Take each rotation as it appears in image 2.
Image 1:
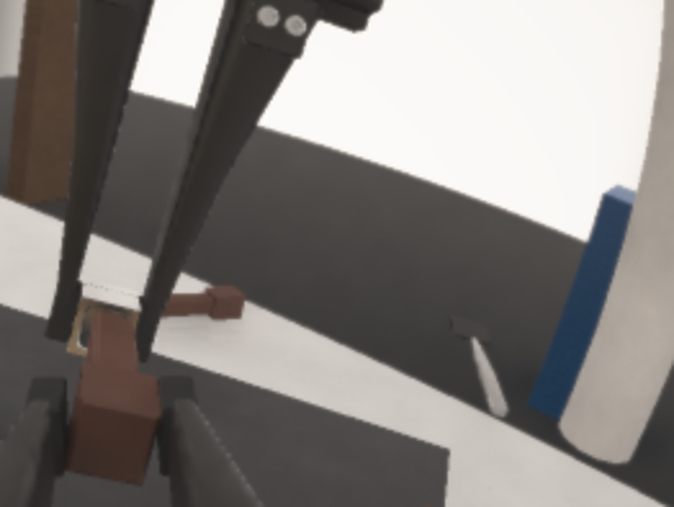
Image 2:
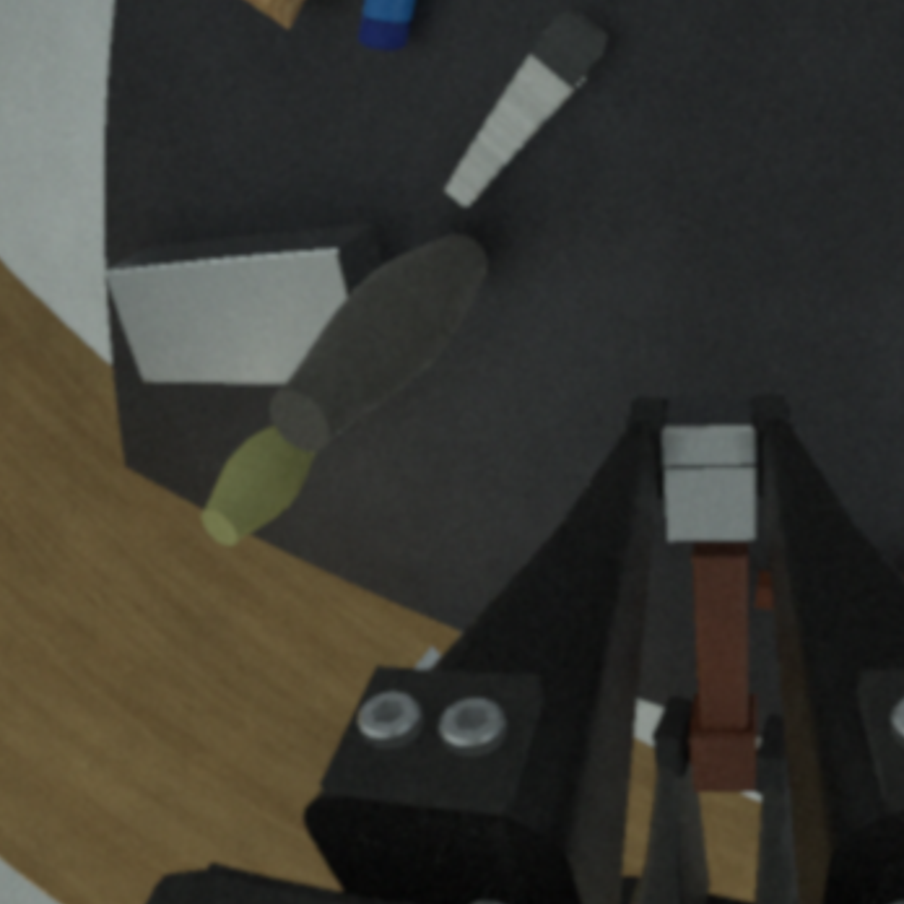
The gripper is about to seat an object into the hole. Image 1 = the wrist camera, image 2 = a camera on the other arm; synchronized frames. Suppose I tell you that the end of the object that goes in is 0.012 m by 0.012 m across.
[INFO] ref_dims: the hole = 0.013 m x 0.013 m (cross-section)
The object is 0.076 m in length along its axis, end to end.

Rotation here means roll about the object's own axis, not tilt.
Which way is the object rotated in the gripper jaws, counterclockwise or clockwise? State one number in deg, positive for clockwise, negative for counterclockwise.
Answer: -14
